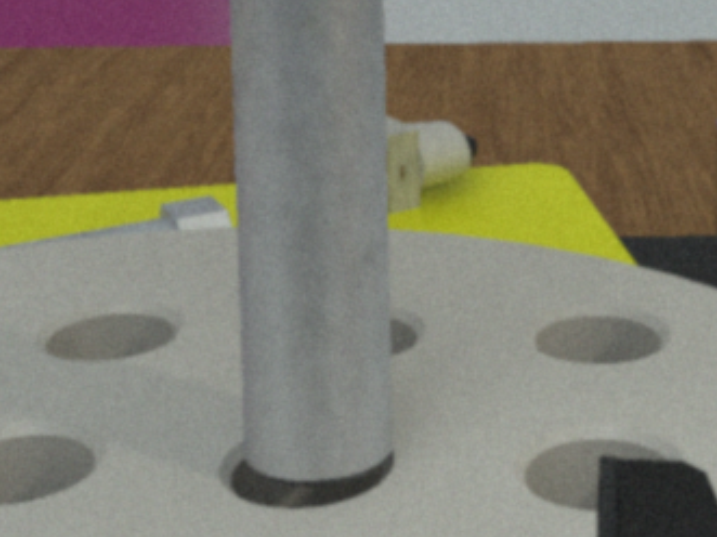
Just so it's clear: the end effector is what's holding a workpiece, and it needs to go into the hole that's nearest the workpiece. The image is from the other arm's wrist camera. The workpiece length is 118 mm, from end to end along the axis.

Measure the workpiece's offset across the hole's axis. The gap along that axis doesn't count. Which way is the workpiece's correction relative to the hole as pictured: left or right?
Left
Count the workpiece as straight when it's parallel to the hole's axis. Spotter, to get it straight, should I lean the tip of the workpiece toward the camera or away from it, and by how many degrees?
Away from the camera, 3°
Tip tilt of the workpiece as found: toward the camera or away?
As found, the tip is tilted 3° toward the camera.
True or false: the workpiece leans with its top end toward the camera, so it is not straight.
False
